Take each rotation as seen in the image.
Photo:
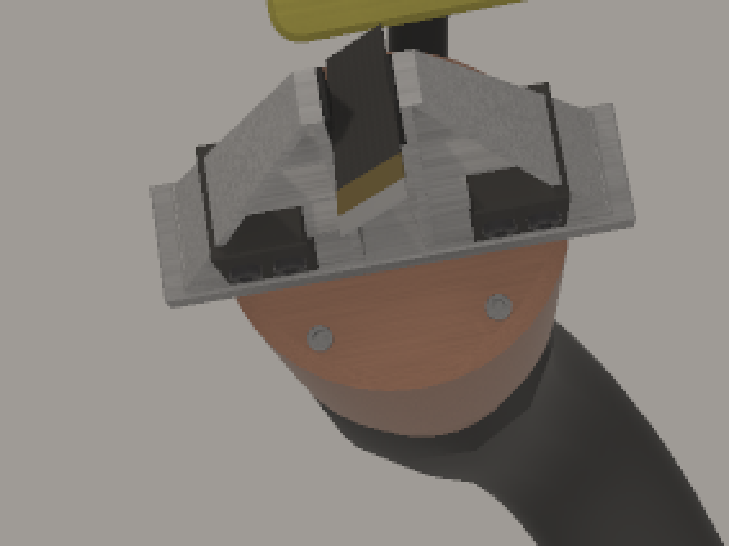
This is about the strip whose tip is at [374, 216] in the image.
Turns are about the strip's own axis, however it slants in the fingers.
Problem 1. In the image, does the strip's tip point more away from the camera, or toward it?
toward

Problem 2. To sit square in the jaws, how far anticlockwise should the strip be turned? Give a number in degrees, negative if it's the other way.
-25
